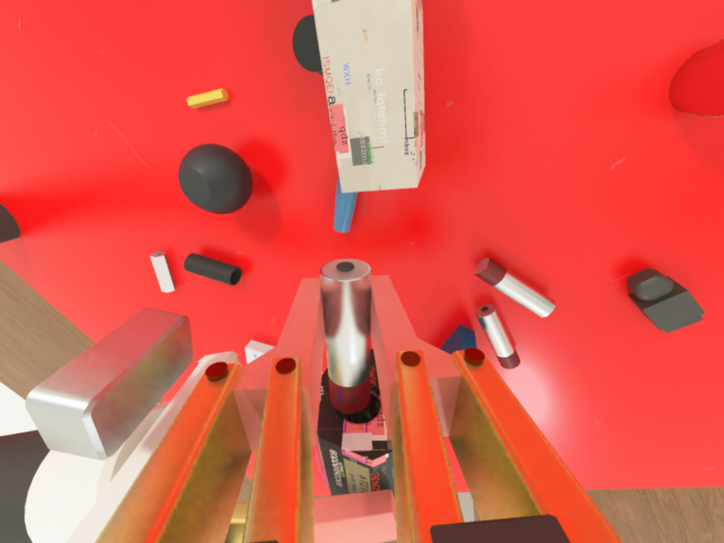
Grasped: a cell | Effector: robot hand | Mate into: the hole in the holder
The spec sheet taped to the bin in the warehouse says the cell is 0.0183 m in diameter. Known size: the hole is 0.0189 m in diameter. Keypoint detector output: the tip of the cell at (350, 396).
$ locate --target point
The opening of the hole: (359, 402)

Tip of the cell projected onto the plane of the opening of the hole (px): (350, 397)
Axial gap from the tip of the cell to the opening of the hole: 1 mm
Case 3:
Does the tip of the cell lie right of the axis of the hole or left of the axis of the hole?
Left
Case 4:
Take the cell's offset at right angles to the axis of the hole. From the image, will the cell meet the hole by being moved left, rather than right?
No
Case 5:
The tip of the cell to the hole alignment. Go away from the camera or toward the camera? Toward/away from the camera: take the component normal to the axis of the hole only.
Toward
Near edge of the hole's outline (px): (362, 421)
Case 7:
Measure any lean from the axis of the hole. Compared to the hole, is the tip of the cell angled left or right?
Left.
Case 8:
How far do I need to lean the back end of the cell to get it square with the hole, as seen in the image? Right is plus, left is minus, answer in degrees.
-3°
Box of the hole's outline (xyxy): [338, 385, 380, 421]
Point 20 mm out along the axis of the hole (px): (356, 368)
